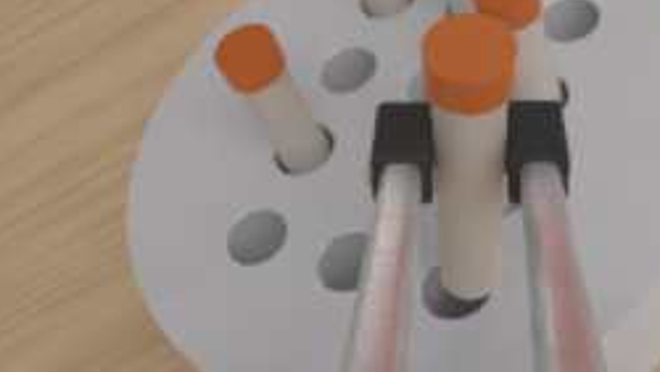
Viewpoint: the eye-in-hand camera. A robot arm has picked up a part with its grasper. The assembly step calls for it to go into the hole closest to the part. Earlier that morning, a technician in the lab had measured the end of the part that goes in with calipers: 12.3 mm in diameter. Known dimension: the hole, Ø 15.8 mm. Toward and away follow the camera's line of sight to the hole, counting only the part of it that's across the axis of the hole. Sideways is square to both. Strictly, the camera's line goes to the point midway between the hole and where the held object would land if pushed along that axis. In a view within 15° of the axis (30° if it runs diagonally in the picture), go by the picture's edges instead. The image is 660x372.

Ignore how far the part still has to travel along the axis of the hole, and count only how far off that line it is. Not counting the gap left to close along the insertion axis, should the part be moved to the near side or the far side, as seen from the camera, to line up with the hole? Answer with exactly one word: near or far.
far
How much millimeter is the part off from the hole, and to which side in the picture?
4 mm to the right
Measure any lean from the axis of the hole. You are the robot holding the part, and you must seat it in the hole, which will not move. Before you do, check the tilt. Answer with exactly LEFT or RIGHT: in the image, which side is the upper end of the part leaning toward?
RIGHT
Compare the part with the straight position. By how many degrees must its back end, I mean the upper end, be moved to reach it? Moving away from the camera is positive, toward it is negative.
+5°
